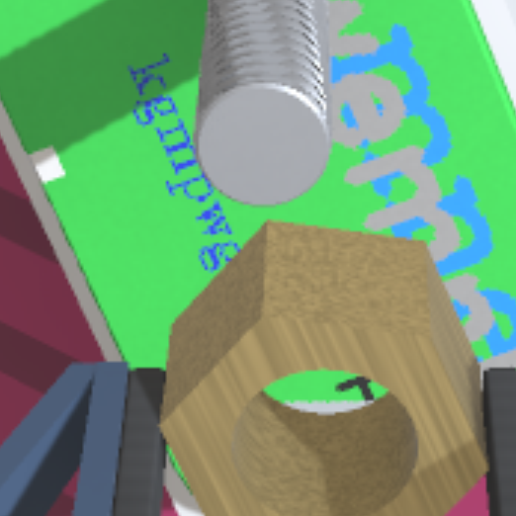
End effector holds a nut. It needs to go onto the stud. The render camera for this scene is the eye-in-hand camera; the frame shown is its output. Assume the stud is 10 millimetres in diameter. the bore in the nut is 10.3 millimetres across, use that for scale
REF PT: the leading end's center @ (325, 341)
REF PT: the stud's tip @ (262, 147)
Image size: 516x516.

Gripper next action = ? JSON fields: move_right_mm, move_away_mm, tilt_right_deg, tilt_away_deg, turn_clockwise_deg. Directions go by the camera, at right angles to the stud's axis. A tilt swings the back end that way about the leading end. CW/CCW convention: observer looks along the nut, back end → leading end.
{"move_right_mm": -4.1, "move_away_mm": 0.3, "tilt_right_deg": 1, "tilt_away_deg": -4, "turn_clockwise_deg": 0}
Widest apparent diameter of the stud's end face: 136 px
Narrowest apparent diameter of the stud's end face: 123 px
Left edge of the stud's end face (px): (194, 146)
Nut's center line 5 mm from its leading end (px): (325, 402)
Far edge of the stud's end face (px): (262, 208)
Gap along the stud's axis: 22 mm
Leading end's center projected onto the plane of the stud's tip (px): (321, 143)
